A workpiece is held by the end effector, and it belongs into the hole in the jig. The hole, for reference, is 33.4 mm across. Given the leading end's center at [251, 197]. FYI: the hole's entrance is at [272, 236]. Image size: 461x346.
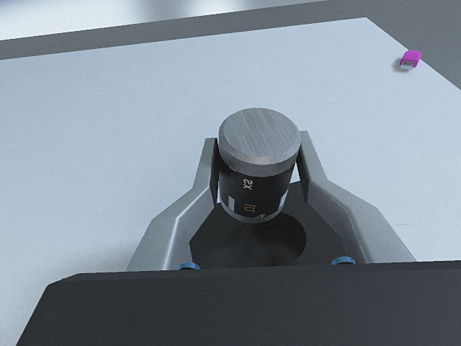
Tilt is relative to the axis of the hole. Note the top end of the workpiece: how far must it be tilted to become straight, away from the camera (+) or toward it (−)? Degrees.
8°
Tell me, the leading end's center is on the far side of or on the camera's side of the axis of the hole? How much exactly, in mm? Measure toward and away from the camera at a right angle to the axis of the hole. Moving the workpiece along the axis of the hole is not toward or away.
12.2 mm to the far side
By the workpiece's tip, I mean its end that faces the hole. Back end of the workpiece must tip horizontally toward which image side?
Left
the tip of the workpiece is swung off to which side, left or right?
left
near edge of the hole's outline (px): [274, 266]
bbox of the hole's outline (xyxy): [239, 211, 306, 266]
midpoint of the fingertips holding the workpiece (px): [256, 145]
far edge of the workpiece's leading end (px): [251, 175]
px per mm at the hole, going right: 2.0
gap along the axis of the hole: 16.3 mm
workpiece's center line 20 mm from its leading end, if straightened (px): [248, 166]
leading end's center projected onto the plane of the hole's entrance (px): [253, 218]
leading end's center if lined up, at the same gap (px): [271, 215]
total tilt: 11°
